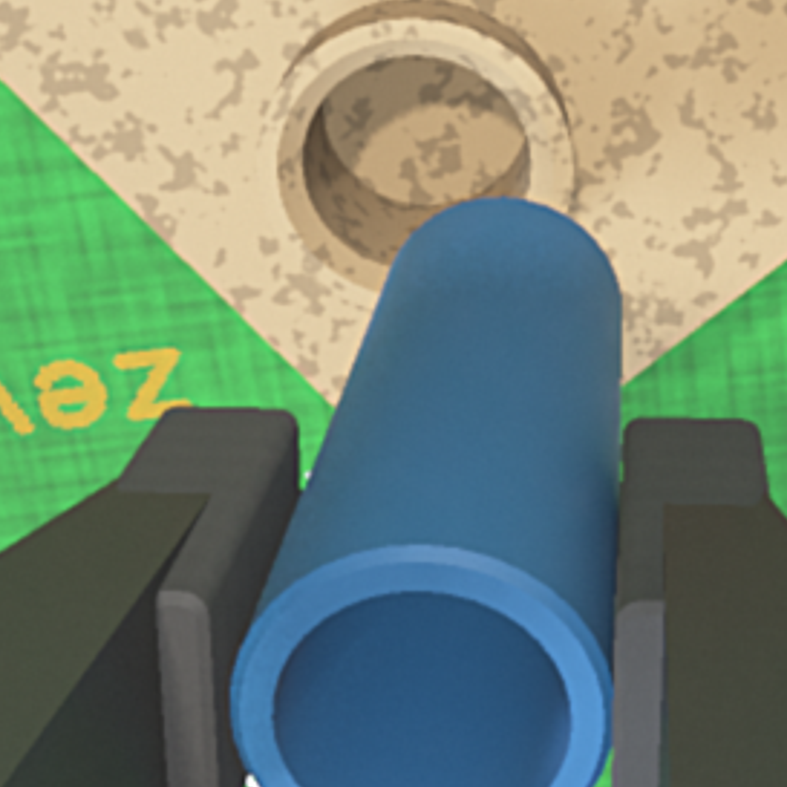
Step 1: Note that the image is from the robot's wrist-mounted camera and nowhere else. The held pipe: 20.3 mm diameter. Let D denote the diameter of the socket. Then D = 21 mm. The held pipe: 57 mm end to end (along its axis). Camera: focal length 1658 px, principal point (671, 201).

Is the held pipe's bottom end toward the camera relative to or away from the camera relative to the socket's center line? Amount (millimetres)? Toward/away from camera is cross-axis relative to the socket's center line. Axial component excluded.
Away, 6.8 mm
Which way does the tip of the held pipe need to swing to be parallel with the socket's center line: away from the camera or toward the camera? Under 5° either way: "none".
none
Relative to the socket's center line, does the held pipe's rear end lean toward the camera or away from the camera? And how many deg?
Toward, 1°
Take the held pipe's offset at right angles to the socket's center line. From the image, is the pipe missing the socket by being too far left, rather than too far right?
No
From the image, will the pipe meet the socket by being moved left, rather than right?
Yes
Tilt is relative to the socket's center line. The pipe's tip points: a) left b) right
b
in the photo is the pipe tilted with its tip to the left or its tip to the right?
right
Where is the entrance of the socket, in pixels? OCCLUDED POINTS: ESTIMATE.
(416, 172)
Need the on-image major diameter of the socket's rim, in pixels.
233 px
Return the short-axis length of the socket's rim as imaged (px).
216 px
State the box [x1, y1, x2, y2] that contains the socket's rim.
[299, 60, 531, 278]
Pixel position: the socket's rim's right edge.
(531, 181)
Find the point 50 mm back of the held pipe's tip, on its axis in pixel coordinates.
(436, 648)
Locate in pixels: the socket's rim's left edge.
(299, 162)
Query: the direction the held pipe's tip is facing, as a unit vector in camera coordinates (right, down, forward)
[-0.02, -0.32, 0.95]
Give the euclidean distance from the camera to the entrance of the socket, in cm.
15.3 cm
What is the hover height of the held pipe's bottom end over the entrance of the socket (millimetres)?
14.1 mm
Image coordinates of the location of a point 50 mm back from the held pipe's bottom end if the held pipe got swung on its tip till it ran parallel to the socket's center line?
(499, 662)
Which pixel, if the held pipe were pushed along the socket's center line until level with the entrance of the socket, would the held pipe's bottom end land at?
(504, 249)
